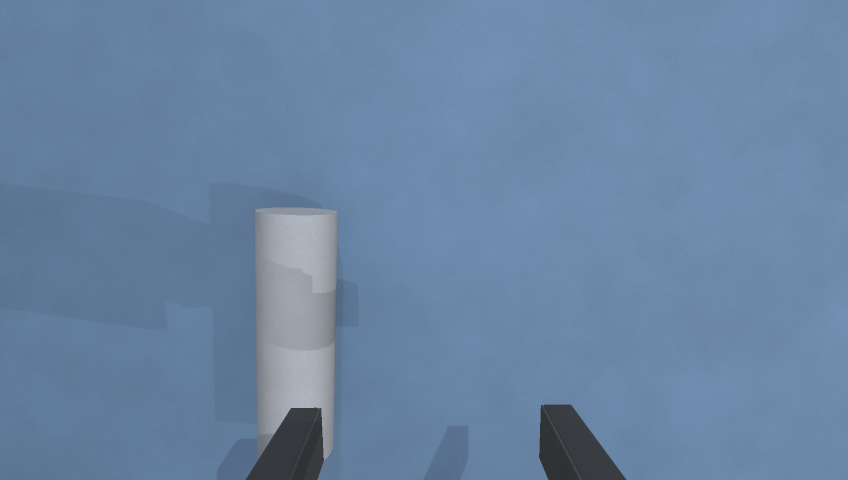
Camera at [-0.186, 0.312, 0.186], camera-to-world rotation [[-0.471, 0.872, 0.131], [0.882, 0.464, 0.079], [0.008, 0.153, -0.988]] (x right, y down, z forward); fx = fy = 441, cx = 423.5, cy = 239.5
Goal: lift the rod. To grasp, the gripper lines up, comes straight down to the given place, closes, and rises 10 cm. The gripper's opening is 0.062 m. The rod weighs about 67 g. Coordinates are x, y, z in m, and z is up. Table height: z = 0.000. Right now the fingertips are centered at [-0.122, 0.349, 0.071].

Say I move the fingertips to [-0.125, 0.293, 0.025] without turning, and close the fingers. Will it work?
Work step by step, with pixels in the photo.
Open fingertips: [216, 293] and [381, 291]
Their height above the table: 0.025 m
Way in: clear.
The fingers overlap it by 0.006 m from their tips.
They meet a corner or a slope.
That's too steep for friction to hold.
Answer: No.
